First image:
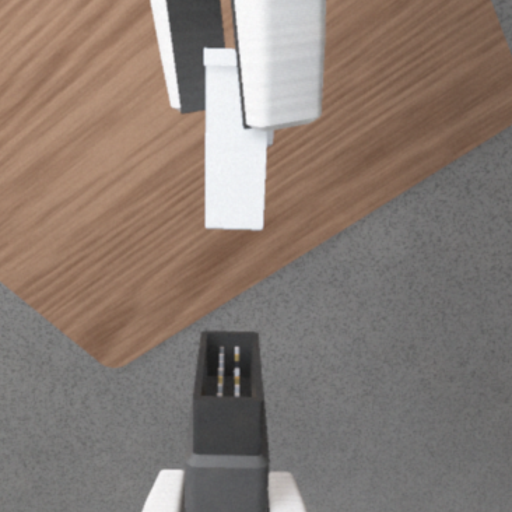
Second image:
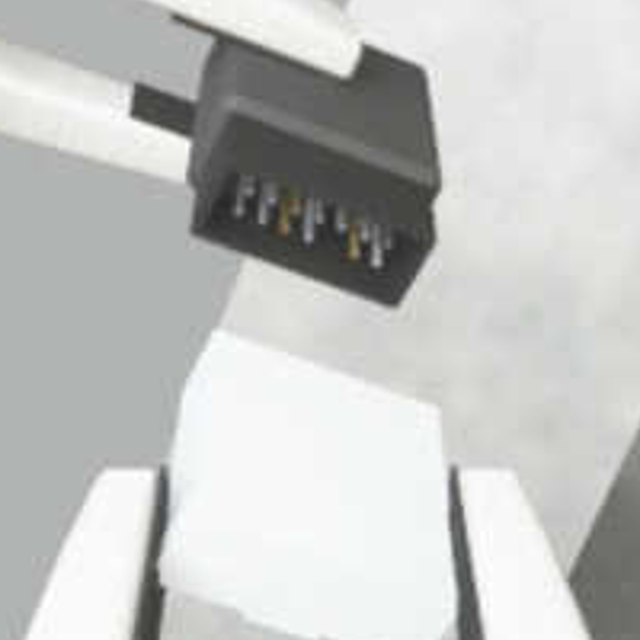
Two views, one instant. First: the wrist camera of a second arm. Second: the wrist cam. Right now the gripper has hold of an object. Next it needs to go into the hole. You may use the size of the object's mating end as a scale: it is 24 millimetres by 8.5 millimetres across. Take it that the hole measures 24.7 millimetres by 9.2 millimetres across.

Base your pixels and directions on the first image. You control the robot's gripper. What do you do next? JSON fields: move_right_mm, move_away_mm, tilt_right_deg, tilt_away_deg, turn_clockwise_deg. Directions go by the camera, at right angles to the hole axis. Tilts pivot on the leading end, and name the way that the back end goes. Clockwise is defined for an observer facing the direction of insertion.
{"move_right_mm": -0.3, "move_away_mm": 0.0, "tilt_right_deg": 0, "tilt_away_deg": 0, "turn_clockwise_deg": 0}

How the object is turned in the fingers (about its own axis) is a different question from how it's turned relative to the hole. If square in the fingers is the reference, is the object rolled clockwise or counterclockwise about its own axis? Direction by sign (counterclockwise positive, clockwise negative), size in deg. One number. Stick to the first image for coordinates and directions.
-24
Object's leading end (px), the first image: (234, 210)
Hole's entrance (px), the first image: (229, 362)
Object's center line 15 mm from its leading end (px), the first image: (236, 116)
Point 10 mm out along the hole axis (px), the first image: (230, 312)
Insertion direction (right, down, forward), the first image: [-0.02, 0.92, 0.39]
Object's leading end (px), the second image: (311, 397)
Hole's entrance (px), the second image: (313, 235)
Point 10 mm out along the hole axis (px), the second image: (313, 286)
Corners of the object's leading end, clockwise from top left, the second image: (215, 327), (437, 406), (400, 464), (183, 389)
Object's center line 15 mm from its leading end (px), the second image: (309, 507)
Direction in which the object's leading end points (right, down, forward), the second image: [0.01, -0.50, 0.87]
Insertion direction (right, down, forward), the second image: [0.01, -0.50, 0.87]
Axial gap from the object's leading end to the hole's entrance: 28.5 mm
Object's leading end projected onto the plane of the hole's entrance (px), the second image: (312, 237)
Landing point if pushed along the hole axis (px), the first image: (230, 362)
